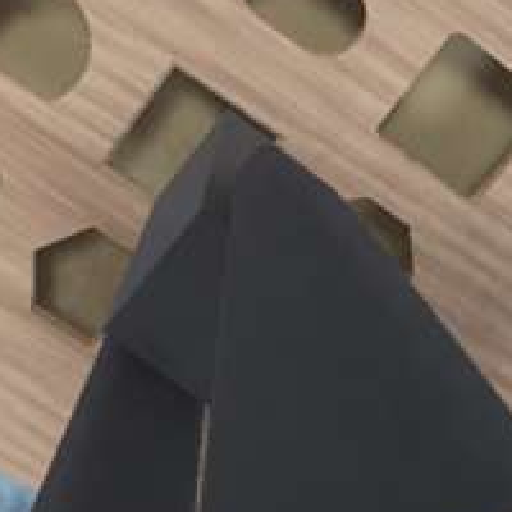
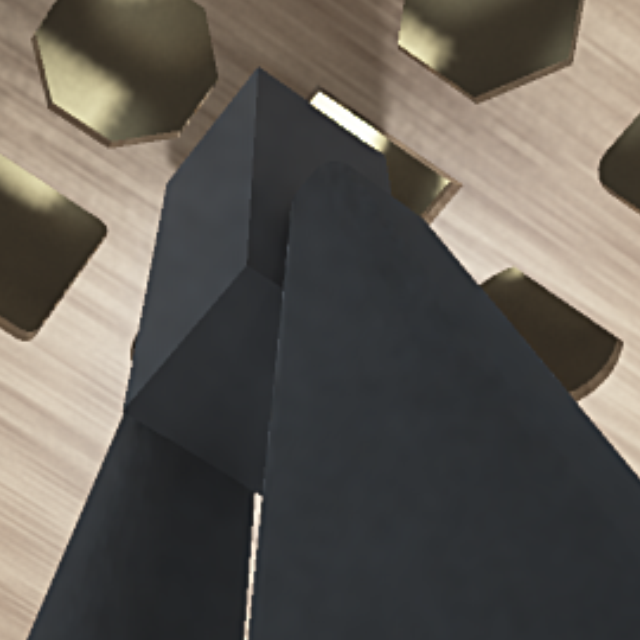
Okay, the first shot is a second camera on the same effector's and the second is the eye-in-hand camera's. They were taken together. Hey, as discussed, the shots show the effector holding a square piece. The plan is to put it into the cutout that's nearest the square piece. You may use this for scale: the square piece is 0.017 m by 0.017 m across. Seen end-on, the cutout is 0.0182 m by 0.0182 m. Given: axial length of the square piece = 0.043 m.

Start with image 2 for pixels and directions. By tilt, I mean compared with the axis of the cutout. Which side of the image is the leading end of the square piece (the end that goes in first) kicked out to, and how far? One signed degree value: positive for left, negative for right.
1.9°
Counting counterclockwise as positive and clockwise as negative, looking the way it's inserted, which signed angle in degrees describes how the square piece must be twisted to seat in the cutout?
1.7°
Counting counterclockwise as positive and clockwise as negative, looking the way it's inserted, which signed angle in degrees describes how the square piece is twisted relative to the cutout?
-1.7°
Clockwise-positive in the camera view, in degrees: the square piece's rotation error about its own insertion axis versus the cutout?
1.7°
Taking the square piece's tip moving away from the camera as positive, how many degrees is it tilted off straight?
-4.4°
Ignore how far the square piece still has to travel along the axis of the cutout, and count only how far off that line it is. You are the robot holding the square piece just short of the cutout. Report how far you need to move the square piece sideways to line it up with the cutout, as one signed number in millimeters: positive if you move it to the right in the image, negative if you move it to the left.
+7.0 mm
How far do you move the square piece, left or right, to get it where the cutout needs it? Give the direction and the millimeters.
7.0 mm right
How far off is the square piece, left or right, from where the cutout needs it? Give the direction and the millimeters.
7.0 mm left
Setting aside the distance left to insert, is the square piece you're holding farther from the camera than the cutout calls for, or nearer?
Nearer
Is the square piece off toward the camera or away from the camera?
toward the camera
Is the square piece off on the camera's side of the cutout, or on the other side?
the camera's side
